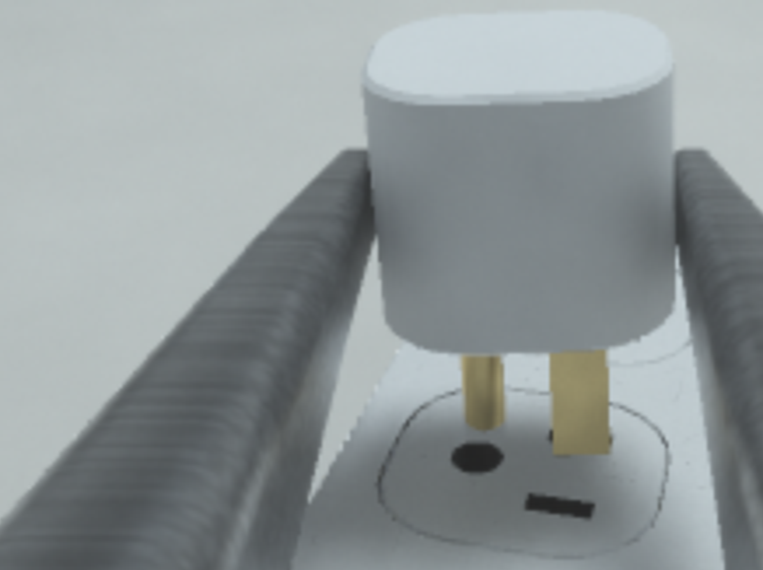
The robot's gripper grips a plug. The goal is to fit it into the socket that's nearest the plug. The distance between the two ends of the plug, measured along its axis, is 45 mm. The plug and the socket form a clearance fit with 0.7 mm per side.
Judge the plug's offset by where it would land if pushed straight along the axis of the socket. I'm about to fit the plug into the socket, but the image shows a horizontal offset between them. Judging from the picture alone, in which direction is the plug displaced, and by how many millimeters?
Right, 1 mm.
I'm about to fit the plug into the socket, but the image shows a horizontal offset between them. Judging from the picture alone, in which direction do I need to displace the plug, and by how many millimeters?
Left, 1 mm.
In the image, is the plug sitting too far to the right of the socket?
Yes
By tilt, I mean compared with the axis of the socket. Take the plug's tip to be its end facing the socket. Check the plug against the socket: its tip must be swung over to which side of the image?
Left
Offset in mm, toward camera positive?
-2 mm
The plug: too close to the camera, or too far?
Too far
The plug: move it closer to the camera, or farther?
Closer
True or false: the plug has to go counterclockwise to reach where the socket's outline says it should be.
False.
